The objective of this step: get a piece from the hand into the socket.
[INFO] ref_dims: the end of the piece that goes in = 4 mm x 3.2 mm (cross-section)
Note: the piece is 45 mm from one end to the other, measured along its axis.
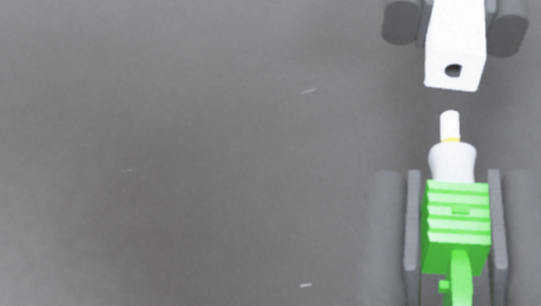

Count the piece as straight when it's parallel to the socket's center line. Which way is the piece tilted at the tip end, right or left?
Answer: Left

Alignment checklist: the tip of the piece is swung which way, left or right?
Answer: left

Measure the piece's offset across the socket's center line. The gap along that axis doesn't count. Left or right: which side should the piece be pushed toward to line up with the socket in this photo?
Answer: right

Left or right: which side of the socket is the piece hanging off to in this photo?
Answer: left

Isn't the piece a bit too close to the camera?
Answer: No
